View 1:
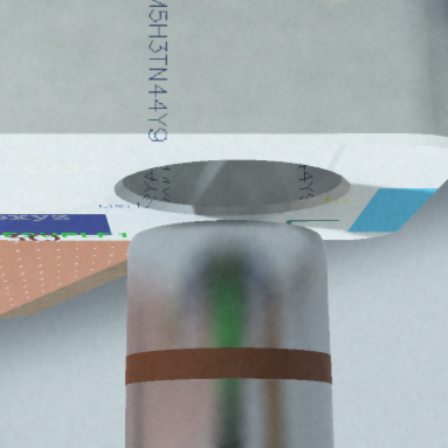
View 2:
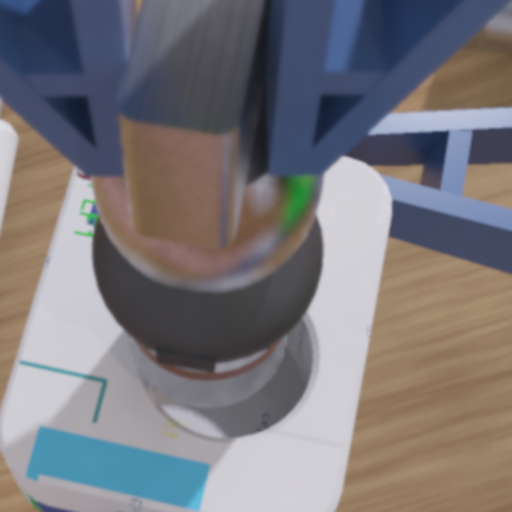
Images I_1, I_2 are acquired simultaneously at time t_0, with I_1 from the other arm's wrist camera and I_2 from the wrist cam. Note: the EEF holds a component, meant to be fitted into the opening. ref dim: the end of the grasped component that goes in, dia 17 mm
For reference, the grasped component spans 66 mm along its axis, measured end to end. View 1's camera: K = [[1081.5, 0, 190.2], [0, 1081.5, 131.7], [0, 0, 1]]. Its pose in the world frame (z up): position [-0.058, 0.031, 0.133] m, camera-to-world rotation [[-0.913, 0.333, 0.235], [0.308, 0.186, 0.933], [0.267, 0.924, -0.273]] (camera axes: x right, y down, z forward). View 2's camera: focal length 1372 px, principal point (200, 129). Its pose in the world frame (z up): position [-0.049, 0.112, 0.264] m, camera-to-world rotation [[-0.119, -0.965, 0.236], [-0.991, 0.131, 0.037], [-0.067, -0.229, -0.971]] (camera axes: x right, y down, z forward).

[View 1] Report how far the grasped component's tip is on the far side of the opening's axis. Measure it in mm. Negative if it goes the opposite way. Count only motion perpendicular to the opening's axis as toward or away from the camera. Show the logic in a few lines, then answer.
View 1: leading end at (226, 239), opening at (231, 190)
View 2: leading end at (207, 332), opening at (228, 352)
Let g be the gap along the axis, d the offset away from view 1's camera, and s the offset to the right in view 1
s ≈ -0.5 mm
In view 1 it looks 4.2 mm out along the axis: 0.97 g + 0.24 d = 4.2
In view 2 it looks -2.3 mm across the axis (right is positive): -0.99 d - 0.13 s = -2.3
Solving: g = 3.7 mm, d = 2.4 mm
Final answer: +2.4
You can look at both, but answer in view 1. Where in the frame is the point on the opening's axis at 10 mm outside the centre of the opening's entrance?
(233, 309)
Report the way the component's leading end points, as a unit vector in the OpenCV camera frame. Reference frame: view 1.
[0.00, -0.96, 0.29]
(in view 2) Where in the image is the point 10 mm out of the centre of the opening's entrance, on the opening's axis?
(229, 320)
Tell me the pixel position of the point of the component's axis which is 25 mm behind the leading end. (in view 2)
(207, 238)
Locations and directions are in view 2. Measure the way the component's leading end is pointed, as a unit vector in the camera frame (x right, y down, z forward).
[0.01, 0.47, 0.88]
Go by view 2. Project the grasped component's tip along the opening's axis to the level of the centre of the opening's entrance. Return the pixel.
(207, 344)
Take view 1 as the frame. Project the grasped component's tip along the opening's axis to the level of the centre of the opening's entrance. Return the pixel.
(225, 197)
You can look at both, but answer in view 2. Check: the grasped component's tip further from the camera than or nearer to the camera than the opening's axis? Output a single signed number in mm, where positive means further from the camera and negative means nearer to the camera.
+0.9
